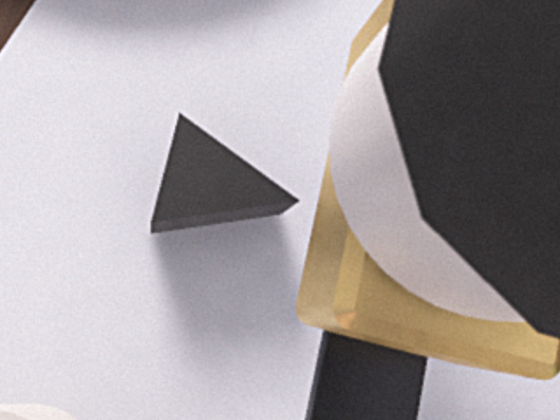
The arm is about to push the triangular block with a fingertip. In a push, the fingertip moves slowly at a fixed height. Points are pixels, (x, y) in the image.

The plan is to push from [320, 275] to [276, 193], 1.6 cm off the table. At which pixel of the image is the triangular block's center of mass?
[205, 186]

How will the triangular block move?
It slides, and turns counterclockwise by about 30° (seen from above).
